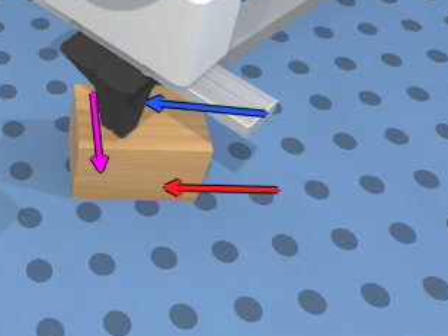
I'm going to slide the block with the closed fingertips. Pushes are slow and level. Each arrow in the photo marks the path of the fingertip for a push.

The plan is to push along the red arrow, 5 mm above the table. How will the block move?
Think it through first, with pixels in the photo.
The push goes from [276, 190] to [166, 187].
In the photo, it goes mostly left.
The center of mass is at [134, 142]. Projected to the push's height, it's at [130, 161].
The push's line passes below the center of mass.
Pushing left, below the center of mass, turns it clockwise.
Answer: It slides, and turns clockwise by about 30° (seen from above).
